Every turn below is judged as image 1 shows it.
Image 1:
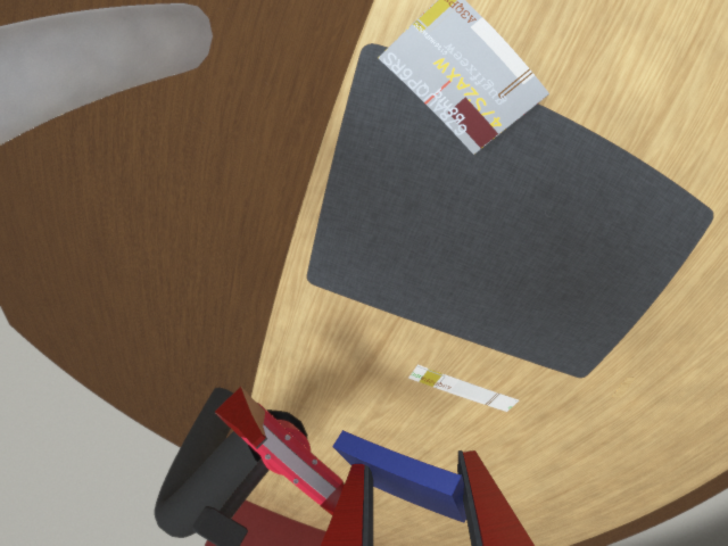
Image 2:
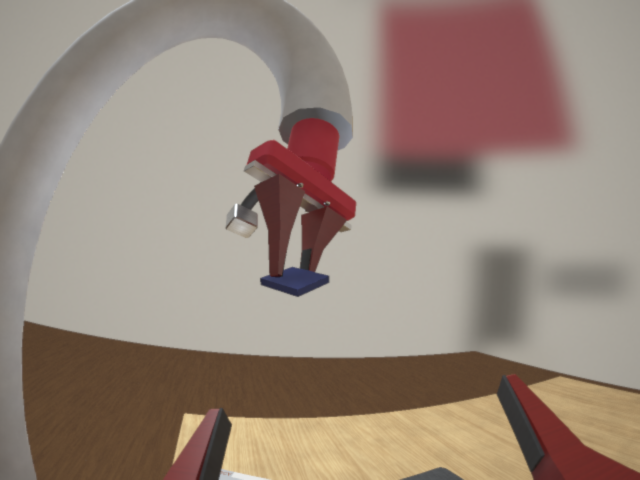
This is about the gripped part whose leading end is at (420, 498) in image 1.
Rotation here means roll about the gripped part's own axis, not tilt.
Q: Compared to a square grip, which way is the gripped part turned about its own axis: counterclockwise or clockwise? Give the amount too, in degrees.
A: Clockwise, 32°
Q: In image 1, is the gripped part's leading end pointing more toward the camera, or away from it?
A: Away
